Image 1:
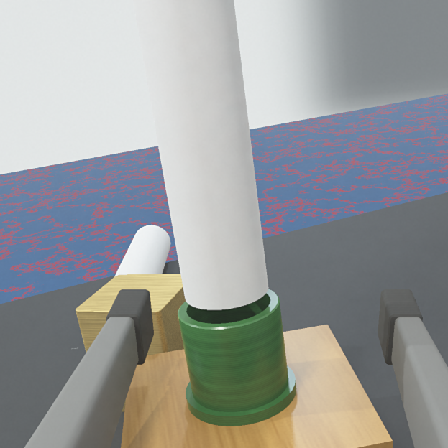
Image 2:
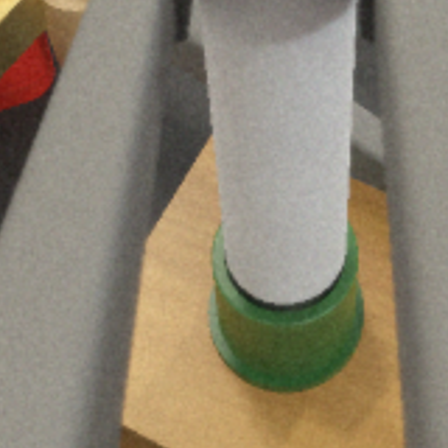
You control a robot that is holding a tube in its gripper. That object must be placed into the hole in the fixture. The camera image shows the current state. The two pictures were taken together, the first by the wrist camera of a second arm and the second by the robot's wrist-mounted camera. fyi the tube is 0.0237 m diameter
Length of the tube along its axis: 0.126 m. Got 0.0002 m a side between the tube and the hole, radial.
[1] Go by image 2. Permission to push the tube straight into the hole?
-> Yes. It's lined up and straight, so slide it straight in.
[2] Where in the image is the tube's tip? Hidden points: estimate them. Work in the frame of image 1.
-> x=226, y=291
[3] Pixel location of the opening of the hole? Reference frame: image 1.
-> x=228, y=304
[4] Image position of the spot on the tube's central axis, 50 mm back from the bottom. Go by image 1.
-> x=200, y=112
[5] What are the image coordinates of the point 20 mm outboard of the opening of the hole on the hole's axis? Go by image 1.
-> x=218, y=238
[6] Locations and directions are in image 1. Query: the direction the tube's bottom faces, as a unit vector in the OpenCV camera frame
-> [0.10, 0.92, 0.38]
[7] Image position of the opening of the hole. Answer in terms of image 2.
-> x=284, y=253
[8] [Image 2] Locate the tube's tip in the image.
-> x=285, y=245
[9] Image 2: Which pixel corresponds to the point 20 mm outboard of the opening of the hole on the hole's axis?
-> x=283, y=206
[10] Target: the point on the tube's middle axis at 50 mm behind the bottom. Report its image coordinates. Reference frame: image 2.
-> x=281, y=114
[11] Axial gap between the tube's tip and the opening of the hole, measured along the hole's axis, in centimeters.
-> 0.4 cm
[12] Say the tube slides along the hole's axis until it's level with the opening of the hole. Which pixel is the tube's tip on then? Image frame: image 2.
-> x=285, y=254
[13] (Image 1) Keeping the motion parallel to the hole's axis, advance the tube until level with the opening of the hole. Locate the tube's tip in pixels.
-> x=228, y=304
